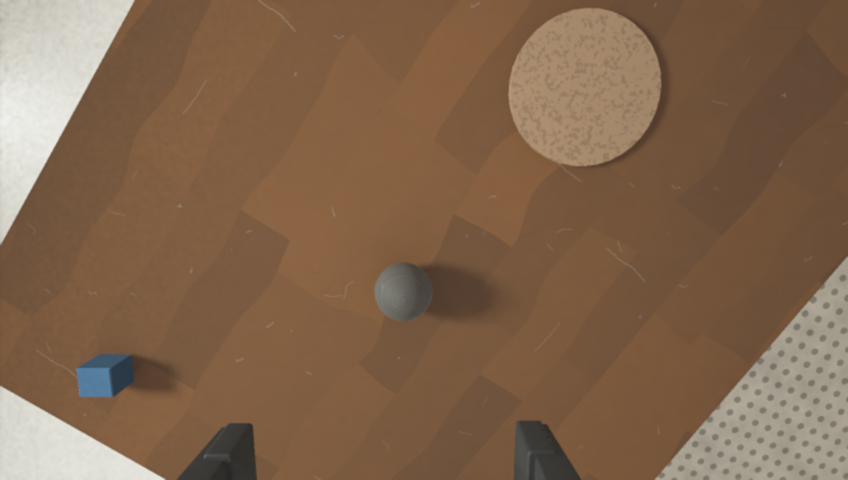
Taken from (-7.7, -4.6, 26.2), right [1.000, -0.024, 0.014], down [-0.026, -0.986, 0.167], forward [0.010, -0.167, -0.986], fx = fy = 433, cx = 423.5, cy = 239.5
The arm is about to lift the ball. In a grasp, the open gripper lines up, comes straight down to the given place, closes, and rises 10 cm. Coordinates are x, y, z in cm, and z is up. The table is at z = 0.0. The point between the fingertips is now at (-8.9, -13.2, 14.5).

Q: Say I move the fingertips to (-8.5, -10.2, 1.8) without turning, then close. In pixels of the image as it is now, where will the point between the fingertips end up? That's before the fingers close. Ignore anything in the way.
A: (406, 265)

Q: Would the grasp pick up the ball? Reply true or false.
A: true

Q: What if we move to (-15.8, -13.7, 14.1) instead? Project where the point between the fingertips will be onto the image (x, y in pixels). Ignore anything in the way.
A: (161, 470)

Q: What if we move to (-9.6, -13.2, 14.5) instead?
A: (360, 460)

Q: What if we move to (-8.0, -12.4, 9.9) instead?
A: (413, 362)

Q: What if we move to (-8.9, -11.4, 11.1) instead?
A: (390, 353)
